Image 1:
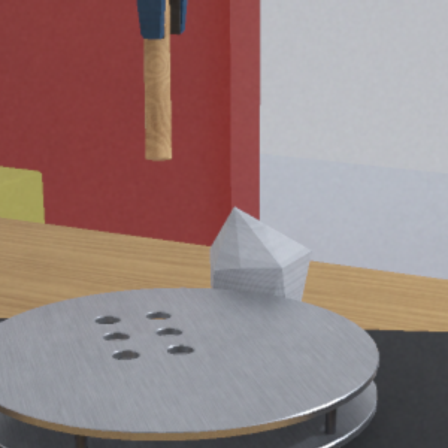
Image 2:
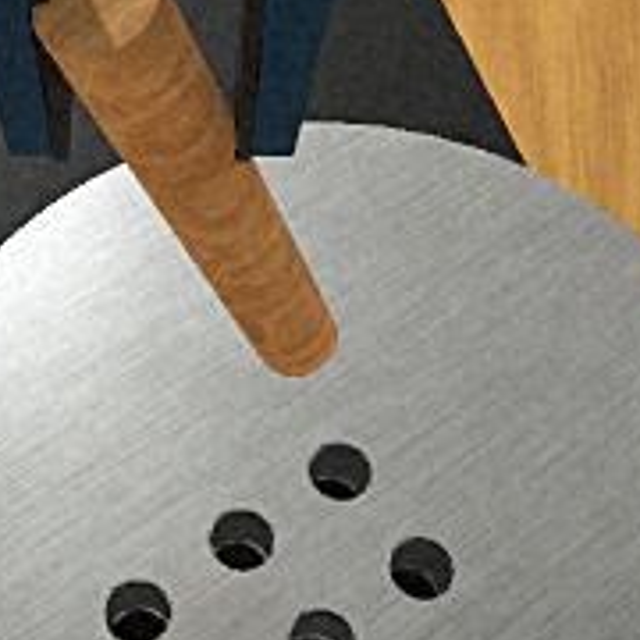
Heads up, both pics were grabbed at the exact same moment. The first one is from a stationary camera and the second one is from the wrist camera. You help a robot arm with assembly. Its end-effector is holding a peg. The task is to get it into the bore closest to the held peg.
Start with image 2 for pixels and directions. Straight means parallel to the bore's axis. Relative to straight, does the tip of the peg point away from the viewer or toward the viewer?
away
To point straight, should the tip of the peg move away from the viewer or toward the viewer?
toward
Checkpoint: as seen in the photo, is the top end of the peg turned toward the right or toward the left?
left
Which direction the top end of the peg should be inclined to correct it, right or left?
It should be inclined to the right.
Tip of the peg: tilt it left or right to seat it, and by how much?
Left by 15.7°
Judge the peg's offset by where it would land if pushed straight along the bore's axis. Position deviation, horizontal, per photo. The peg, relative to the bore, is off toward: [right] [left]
Right
